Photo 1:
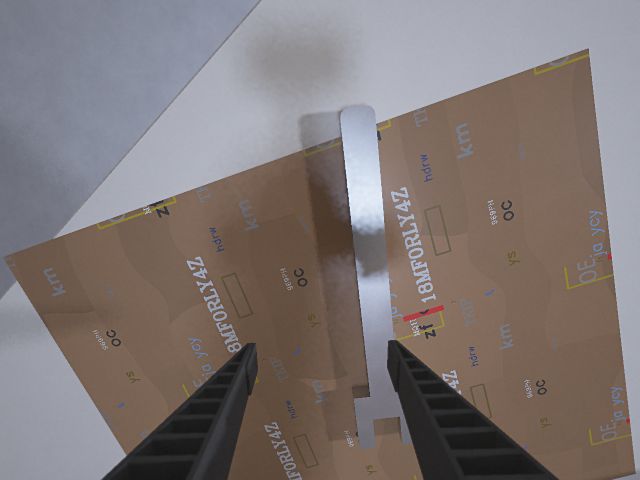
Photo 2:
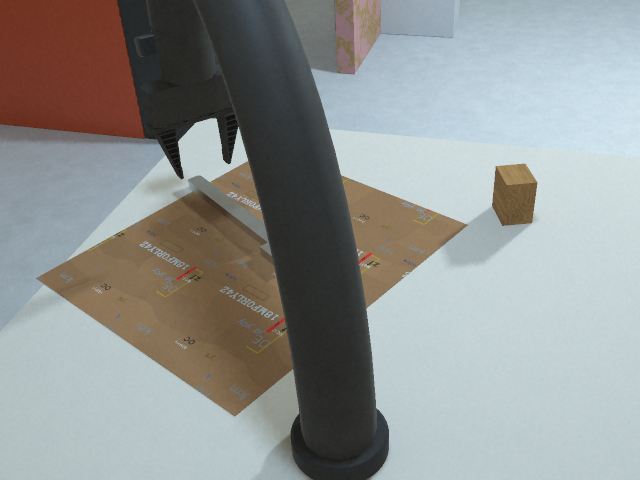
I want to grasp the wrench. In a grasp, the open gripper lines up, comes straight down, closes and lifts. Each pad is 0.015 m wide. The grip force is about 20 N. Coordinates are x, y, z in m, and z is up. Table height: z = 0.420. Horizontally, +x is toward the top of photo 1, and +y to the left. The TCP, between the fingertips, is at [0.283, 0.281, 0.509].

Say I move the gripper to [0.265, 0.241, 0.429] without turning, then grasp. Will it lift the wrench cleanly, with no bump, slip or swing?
Yes
